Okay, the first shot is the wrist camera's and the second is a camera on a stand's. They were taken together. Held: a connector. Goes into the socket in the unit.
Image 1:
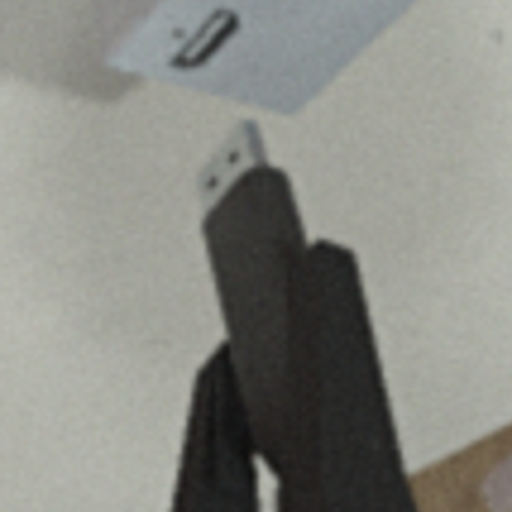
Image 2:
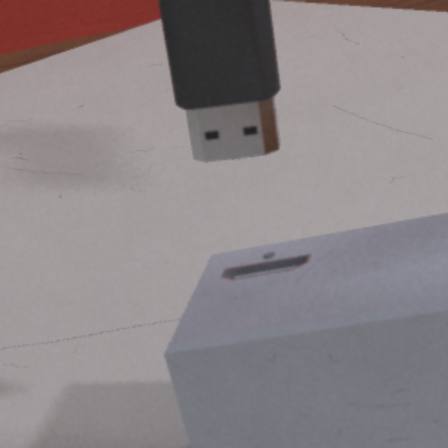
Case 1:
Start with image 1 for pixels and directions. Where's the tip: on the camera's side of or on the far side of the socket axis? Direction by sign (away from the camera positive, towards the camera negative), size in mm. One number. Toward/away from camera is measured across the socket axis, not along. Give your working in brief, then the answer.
Image 1: tip at [230, 149], socket at [207, 41]
Image 2: tip at [236, 155], socket at [265, 268]
Let g be the gap along the axis, d the offset away from image 1's camera, and s the offset to the right in image 1
s ≈ 0.7 mm
In image 1 it looks 16.1 mm out along the axis: 0.78 g + 0.62 d = 16.1
In image 2 it looks -0.1 mm across the axis (right is positive): -0.9 d + 0.43 s = -0.1
Solving: g = 20.3 mm, d = 0.4 mm
Answer: 0.4
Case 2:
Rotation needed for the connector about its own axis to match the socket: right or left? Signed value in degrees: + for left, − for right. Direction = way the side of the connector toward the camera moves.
-3
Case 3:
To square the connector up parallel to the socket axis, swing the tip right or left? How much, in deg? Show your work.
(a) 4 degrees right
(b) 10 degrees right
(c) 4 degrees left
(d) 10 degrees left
Tip at [230, 149]
30 mm back along its center line: [277, 326]
If it were straight, that would be at [264, 336]
The difference has a component of 14.8 px right
At about 7.61 px/mm, that's 14.8 / 7.61 = 1.9 mm
Its back end leans asin(1.9 / 30) = 4° that way, so its tip points left
Answer: a
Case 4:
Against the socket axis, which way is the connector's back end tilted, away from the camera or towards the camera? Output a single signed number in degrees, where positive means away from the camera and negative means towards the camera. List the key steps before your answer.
If it were straight, the connector would be seen about 57° from end-on
It's seen about 53° from end-on
Its back end leans 57 - 53 = 4° towards the camera, so its tip points away from the camera
Answer: -4
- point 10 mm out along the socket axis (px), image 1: [215, 93]
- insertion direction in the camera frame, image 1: [-0.17, -0.78, 0.61]
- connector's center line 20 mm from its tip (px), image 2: [217, 27]
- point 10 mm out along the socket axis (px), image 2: [251, 212]
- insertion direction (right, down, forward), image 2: [0.25, 0.85, 0.46]
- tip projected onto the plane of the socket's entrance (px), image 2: [264, 270]
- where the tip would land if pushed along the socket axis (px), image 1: [211, 42]
